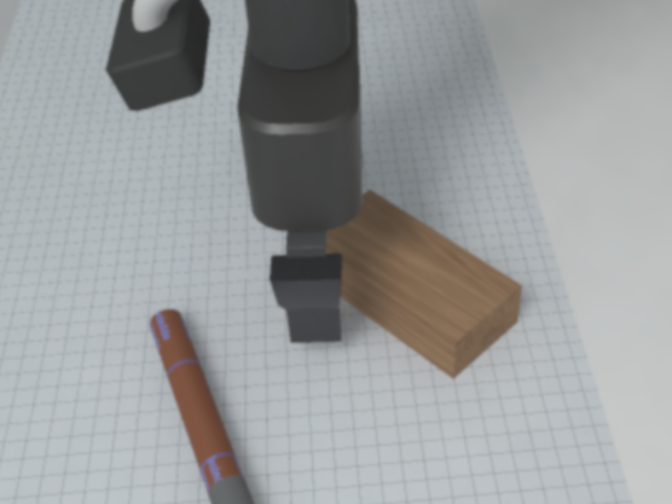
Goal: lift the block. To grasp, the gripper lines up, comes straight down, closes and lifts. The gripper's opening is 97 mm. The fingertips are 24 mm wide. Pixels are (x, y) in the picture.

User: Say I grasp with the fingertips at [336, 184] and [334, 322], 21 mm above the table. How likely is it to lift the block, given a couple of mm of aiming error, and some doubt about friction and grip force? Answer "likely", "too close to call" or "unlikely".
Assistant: unlikely
